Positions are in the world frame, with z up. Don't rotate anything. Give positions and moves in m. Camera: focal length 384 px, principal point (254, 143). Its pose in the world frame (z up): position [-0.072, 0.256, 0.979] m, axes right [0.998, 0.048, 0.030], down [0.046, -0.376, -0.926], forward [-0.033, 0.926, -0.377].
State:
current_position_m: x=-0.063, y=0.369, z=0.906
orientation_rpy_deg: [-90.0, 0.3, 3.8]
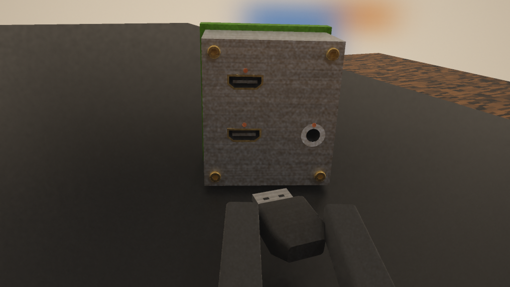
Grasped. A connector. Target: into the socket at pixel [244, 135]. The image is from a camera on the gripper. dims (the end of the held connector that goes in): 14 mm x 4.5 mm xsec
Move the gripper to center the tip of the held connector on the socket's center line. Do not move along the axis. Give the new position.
x=-0.071, y=0.368, z=0.914
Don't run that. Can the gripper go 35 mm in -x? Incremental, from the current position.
x=-0.035, y=0.000, z=0.000
